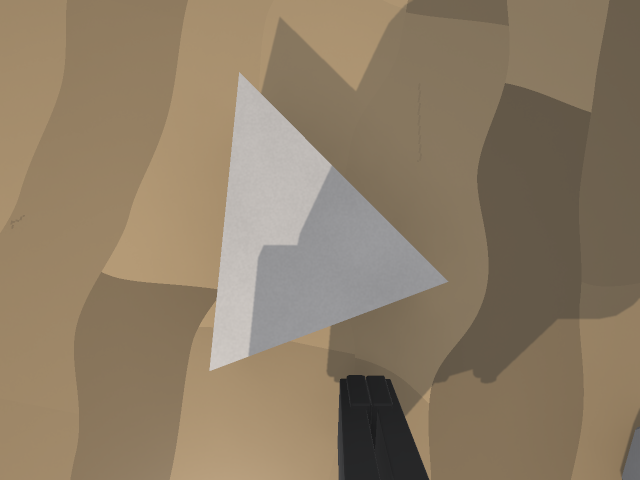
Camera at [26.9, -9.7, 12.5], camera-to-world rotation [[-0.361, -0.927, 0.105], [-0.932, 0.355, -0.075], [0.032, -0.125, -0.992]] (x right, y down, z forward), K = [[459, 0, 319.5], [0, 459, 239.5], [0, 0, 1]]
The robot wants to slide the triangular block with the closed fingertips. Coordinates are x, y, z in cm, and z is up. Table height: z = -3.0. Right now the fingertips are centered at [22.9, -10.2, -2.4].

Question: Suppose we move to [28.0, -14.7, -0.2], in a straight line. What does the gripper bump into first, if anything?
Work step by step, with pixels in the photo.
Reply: Path of the gripper's tip: [363, 411] to [454, 197]
Height above the table: 0.6 cm to 2.8 cm
After 2.5 cm, a finger hits the triangular block at [379, 301].
Answer: The triangular block
